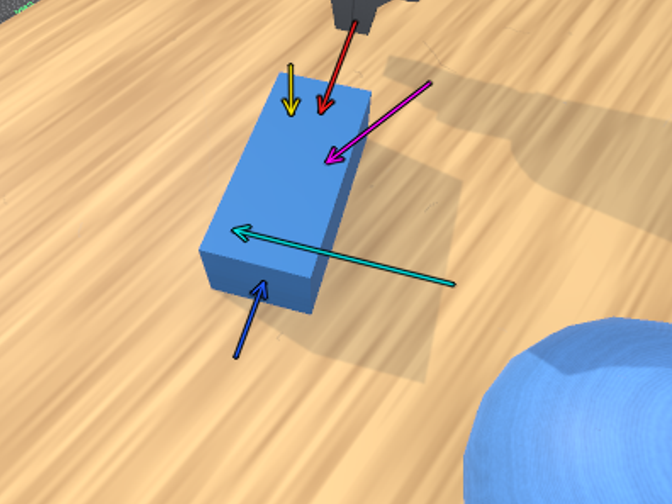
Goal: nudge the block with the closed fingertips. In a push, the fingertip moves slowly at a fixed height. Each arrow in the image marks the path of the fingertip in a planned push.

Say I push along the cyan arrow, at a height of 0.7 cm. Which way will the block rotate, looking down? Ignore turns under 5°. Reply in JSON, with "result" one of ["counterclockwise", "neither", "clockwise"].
{"result": "clockwise"}

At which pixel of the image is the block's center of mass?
(294, 186)

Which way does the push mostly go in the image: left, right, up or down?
left

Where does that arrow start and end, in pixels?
From (453, 284) to (234, 230)
